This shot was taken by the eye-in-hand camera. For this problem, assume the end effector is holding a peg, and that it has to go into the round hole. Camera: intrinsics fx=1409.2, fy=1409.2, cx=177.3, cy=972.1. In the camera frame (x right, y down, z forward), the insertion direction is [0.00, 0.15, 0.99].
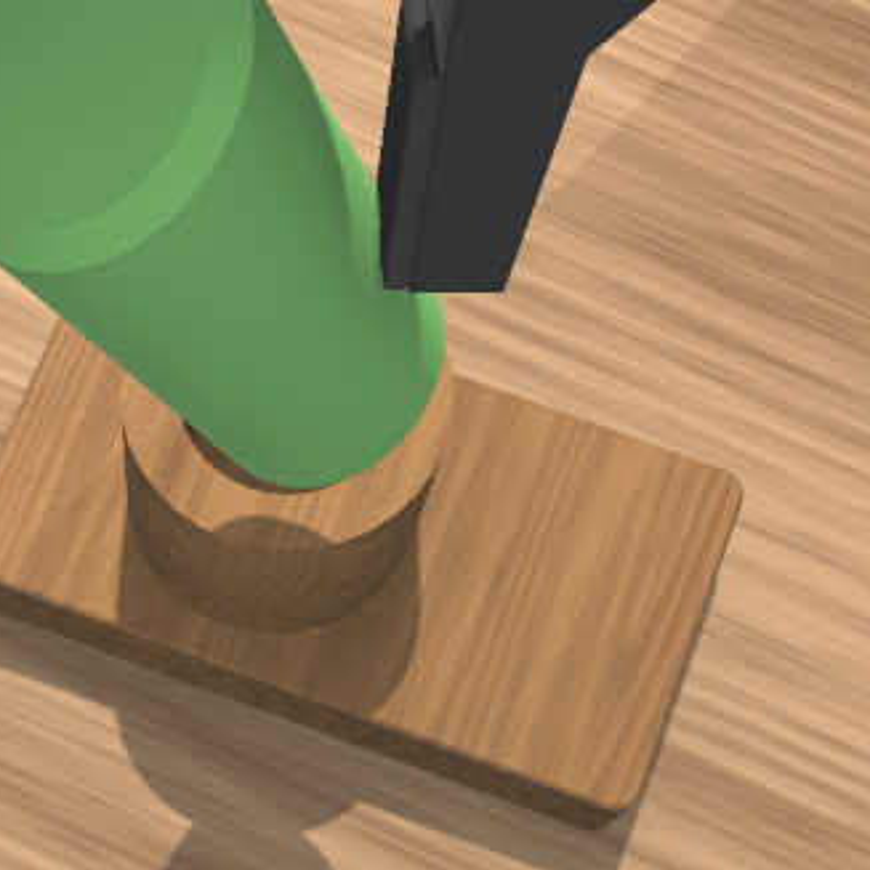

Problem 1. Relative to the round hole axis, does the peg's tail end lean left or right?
Left
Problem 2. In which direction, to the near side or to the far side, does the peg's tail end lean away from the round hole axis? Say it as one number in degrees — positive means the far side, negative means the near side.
-13
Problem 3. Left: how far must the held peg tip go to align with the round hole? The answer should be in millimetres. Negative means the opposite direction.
+3.8
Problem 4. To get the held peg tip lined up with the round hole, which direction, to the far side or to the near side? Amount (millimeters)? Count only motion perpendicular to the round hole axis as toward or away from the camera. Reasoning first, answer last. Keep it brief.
Leading end at (326, 367), round hole at (286, 392)
Gap along the axis ≈ 22.4 mm
Pushed straight in, it lands at (306, 477)
Its miss has a component of 81.7 px to the near side
Scale that way ≈ 7.93 px/mm
Offset = 81.7 / 7.93 = 10.3 mm
Answer: 10.3 mm to the far side
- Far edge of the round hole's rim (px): (302, 293)
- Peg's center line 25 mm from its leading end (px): (229, 254)
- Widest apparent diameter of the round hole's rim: 218 px
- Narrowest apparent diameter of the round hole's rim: 200 px
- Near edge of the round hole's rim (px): (270, 493)
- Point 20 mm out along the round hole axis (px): (301, 285)
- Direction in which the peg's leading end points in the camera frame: [0.43, 0.00, 0.90]
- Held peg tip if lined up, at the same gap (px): (303, 270)
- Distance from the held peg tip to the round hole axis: 11.0 mm
